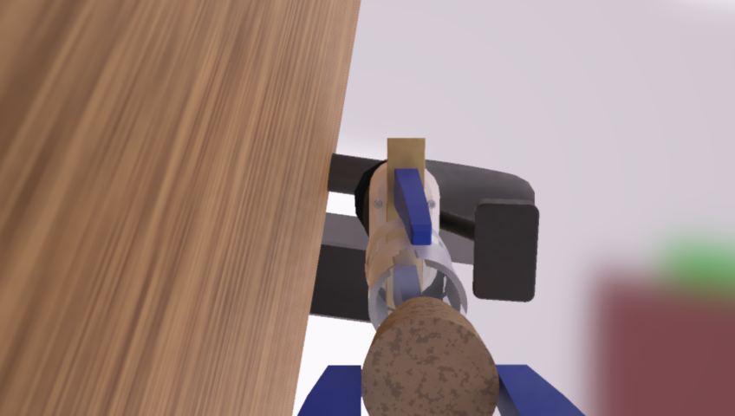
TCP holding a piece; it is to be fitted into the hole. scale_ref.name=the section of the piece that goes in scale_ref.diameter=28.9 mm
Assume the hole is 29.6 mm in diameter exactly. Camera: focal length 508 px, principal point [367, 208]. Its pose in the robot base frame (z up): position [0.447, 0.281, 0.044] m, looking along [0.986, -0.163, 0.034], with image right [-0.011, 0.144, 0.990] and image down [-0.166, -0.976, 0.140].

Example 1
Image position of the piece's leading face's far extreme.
[433, 375]
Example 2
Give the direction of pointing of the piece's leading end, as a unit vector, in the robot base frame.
[0.99, -0.09, 0.11]
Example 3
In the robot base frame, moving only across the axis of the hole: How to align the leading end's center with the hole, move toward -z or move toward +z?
+z
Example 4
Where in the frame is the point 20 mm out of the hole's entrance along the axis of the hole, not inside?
[423, 330]
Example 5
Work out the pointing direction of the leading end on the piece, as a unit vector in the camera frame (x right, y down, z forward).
[0.08, -0.07, 0.99]
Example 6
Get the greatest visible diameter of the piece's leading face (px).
82
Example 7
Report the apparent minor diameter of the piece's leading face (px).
79
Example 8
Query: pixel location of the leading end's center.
[424, 336]
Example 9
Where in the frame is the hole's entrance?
[417, 306]
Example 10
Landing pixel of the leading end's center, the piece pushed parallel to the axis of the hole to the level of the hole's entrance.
[416, 301]
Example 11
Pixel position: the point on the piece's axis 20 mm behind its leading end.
[426, 362]
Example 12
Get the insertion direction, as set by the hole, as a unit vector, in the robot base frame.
[1.00, 0.00, 0.02]
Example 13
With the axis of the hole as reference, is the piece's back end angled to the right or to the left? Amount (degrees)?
2.8° left
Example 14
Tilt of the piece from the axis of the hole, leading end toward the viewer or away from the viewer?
Away
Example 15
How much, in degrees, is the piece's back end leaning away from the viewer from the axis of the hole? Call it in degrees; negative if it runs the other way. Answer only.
-6.5
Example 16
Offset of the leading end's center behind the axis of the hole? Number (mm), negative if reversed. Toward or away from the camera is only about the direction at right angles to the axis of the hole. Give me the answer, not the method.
-2.0
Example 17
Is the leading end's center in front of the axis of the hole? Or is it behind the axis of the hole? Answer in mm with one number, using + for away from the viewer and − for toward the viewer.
-2.0
